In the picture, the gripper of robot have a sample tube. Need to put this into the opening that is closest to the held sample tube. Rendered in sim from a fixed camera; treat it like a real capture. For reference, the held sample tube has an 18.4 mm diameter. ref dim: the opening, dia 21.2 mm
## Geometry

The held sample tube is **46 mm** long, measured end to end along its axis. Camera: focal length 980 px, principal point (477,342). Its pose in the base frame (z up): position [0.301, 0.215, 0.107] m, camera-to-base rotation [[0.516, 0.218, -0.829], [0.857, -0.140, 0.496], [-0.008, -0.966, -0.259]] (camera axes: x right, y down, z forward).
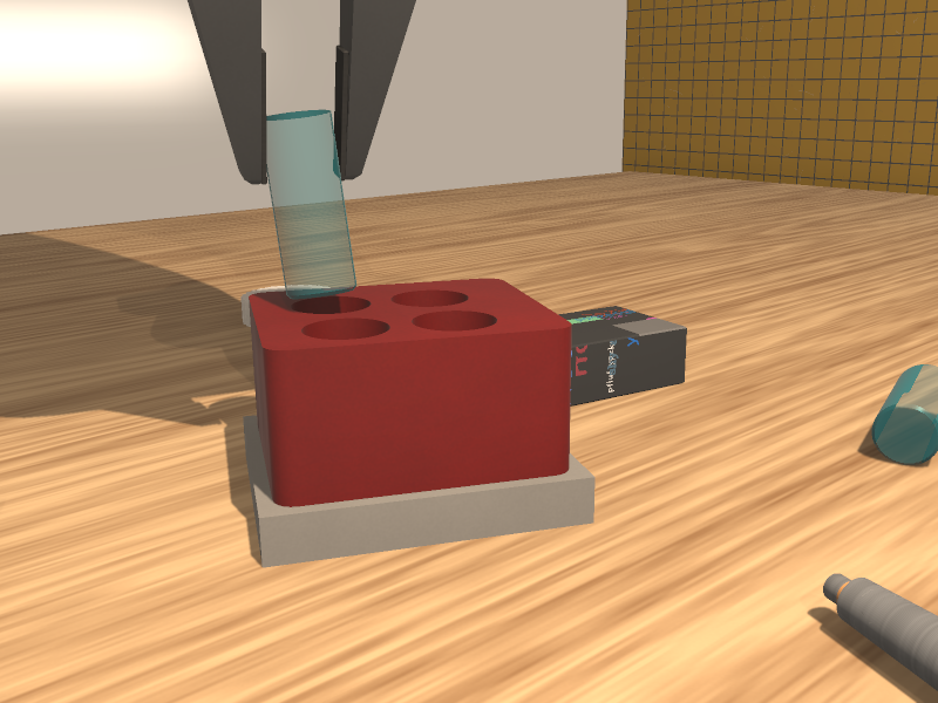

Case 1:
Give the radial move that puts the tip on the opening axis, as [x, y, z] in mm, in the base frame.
[-2.2, 3.1, 0.0]
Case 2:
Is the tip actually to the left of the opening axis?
Yes
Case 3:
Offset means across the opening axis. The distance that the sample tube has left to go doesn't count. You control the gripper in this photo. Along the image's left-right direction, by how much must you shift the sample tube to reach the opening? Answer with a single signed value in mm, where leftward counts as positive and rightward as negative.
-2.1 mm
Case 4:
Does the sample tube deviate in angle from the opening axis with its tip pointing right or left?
Right
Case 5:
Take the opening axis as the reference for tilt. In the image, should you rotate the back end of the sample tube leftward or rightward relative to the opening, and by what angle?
Rightward, 6°
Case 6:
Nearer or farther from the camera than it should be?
nearer
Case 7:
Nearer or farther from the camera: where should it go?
farther
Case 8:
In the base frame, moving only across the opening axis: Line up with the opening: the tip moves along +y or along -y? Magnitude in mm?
+y, 3.1 mm
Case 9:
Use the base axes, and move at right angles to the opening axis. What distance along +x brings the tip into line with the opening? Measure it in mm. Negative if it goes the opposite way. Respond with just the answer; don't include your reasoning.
-2.2
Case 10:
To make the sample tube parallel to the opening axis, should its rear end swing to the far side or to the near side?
Near side
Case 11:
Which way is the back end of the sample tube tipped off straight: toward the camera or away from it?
The back end is tipped away from the camera.
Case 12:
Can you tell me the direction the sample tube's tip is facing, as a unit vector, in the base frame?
[0.15, 0.05, -0.99]
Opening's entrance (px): (330,304)
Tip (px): (322,293)
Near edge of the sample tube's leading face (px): (321,296)
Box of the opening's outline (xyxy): [290, 296, 370, 314]
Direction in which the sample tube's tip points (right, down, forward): [0.13, 0.98, 0.15]
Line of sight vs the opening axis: 77 degrees
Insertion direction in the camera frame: [0.01, 0.97, 0.26]
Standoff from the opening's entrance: 3.8 mm
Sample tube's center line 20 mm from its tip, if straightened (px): (318,217)
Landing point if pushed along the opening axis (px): (323,307)
